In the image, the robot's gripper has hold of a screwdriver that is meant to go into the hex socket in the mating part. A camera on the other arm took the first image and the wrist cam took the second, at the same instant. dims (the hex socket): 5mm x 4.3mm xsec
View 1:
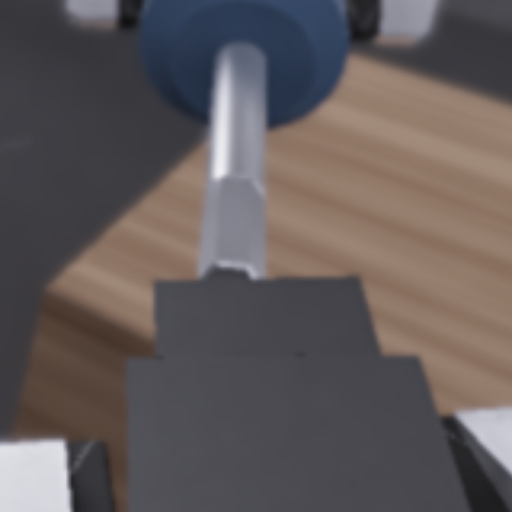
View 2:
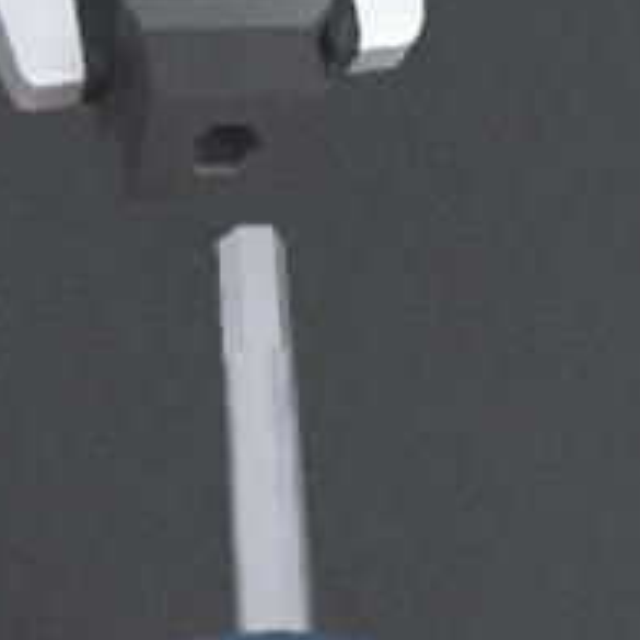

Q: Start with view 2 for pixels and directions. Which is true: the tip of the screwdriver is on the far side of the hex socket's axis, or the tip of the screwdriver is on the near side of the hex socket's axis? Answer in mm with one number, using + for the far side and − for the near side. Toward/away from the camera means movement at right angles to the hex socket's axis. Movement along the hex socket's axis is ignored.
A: 1

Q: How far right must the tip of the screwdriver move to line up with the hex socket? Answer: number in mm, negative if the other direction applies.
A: -1

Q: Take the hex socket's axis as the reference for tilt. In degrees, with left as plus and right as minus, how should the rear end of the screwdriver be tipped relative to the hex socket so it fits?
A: -6°

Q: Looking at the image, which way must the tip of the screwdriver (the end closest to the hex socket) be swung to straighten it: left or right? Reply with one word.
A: left
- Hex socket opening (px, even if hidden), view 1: (257, 349)
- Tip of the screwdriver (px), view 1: (230, 286)
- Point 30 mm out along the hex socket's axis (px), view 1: (218, 94)
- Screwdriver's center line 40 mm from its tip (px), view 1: (243, 13)
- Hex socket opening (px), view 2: (224, 150)
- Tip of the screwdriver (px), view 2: (250, 240)
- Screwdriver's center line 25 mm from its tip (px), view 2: (272, 581)
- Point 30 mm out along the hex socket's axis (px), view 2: (302, 541)
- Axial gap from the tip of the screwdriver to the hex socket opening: 7 mm
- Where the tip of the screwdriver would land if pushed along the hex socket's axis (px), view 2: (234, 161)
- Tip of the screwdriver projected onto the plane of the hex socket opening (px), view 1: (240, 363)
